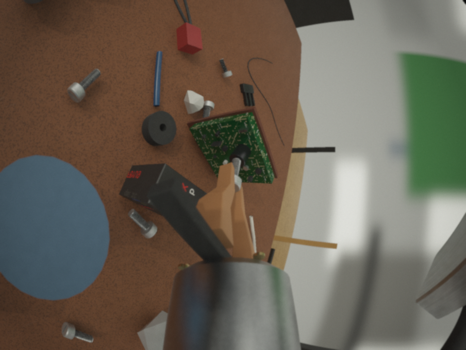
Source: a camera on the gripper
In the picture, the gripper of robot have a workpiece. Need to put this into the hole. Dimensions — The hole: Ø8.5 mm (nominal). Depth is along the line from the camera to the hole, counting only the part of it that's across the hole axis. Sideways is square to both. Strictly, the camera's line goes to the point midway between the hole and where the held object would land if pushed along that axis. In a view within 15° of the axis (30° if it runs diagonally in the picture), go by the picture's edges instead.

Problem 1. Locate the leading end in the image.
[236, 161]
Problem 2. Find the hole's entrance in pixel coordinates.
[236, 161]
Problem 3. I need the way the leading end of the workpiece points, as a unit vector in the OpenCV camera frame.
[0.18, -0.76, 0.62]
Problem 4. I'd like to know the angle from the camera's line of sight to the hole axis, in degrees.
49°
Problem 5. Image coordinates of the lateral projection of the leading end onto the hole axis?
[235, 163]
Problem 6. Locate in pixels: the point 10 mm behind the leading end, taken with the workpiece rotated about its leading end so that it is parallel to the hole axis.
[231, 168]
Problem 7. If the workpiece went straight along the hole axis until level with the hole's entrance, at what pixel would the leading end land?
[237, 158]
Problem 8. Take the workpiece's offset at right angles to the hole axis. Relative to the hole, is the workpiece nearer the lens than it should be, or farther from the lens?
Nearer
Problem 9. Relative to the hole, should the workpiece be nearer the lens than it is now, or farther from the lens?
Farther
